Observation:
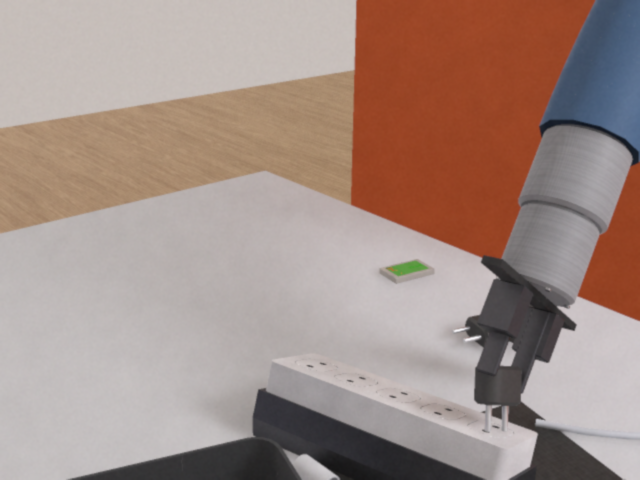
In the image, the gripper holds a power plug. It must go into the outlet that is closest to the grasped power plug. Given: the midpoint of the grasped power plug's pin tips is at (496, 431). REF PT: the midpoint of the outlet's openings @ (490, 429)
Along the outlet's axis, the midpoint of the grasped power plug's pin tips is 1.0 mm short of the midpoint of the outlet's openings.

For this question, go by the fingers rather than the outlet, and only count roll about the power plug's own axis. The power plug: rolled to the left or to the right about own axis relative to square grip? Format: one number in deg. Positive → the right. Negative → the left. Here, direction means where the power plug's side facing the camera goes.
-10
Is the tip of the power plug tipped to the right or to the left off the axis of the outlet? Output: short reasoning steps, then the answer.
Tip at (496, 431)
30 mm back along its center line: (497, 388)
If it were straight, that would be at (505, 390)
The difference has a component of 8.3 px to the left
At about 1.47 px/mm, that's 8.3 / 1.47 = 5.6 mm
Its rear end leans asin(5.6 / 30) = 11° that way, so its tip points to the right
Final answer: Right
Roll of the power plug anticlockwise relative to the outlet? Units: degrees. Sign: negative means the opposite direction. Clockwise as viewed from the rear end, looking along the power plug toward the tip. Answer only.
-17
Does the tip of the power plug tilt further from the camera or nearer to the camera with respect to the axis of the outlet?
Nearer
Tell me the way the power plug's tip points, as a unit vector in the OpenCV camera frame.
[-0.06, 0.99, -0.12]
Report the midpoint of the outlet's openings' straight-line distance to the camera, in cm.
64.8 cm
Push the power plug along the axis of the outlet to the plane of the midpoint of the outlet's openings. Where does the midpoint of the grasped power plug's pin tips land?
(495, 432)
